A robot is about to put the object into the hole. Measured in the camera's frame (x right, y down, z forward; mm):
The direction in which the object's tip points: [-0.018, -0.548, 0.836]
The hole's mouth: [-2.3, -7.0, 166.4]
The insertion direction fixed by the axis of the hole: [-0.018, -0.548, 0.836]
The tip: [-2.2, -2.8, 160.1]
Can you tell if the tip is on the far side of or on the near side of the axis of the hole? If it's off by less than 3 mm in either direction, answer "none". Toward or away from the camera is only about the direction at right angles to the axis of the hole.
none
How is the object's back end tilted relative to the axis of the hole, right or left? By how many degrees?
0°
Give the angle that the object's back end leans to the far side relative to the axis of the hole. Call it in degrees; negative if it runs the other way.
0
